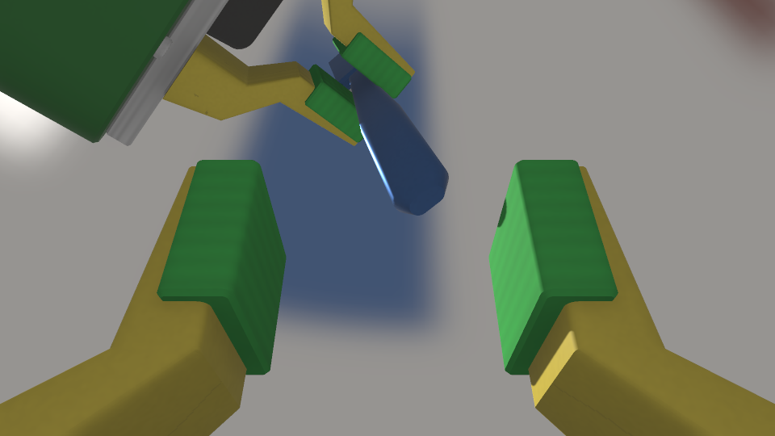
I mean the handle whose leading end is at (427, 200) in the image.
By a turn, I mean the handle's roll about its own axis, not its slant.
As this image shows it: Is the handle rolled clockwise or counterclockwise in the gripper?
Clockwise
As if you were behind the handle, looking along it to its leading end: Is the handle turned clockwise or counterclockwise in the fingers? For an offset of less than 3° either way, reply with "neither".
Counterclockwise
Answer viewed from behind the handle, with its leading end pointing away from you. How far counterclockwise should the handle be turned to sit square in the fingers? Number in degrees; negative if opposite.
-11
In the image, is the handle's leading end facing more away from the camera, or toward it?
Toward
